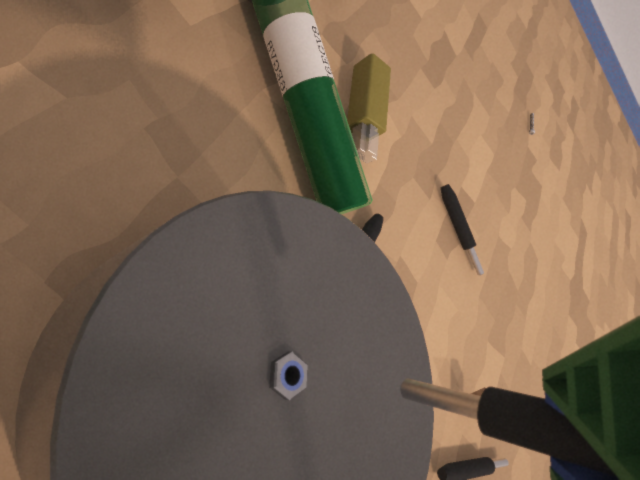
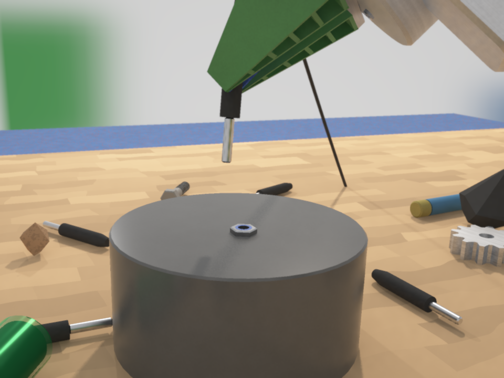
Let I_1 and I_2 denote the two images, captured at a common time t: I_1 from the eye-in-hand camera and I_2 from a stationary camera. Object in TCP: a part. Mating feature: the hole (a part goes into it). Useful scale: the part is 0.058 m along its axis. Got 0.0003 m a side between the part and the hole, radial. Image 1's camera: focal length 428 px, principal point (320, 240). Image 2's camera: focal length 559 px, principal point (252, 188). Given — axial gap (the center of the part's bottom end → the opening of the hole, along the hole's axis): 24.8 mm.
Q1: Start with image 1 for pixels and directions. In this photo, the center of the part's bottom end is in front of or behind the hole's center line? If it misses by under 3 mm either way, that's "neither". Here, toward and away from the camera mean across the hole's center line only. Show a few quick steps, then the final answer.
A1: Image 1: tip at (404, 387), hole at (292, 375)
Image 2: tip at (226, 162), hole at (243, 227)
Let g be the gap along the axis, d the offset away from image 1's camera, and s the offset downward in image 1
s ≈ 1.6 mm
In image 1 it looks 22.9 mm out along the axis: 0.59 g + 0.8 d - 0.01 s = 22.9
In image 2 it looks 25.7 mm out along the axis: 0.94 g + 0.18 d + 0.27 s = 25.7
Solving: g = 24.9 mm, d = 10.3 mm
Answer: behind

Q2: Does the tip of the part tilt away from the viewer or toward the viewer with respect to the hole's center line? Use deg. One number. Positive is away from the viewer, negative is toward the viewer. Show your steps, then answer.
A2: If it were straight, the part would be seen about 51° from end-on
It's seen about 54° from end-on
Its rear end leans 54 - 51 = 3° away from the viewer, so its tip points toward the viewer
Answer: -3

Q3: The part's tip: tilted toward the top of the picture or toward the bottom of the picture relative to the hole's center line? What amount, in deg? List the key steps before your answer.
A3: Tip at (404, 387)
30 mm back along its center line: (565, 431)
If it were straight, that would be at (560, 395)
The difference has a component of 36.0 px toward the bottom of the picture
At about 7.16 px/mm, that's 36.0 / 7.16 = 5.0 mm
Its rear end leans asin(5.0 / 30) = 10° that way, so its tip points toward the top of the picture
Answer: 10° up

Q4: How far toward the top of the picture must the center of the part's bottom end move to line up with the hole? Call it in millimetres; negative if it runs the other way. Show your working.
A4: Tip at (404, 387), hole at (292, 375)
Gap along the axis ≈ 24.8 mm
Pushed straight in, it lands at (325, 383)
Its miss has a component of 7.0 px toward the bottom of the picture
Scale that way ≈ 4.39 px/mm
Offset = 7.0 / 4.39 = 1.6 mm
Answer: +1.6
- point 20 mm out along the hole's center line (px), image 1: (352, 377)
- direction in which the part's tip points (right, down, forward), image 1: [-0.66, 0.04, 0.75]
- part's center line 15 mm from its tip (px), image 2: (229, 125)
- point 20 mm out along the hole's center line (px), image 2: (244, 179)
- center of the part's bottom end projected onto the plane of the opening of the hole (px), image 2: (225, 221)

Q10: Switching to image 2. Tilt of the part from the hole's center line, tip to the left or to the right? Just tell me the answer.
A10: left

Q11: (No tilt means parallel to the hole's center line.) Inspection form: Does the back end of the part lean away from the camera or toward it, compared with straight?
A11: The back end leans 9° away from the camera.

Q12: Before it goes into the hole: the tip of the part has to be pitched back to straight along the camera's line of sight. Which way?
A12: Away from the lens
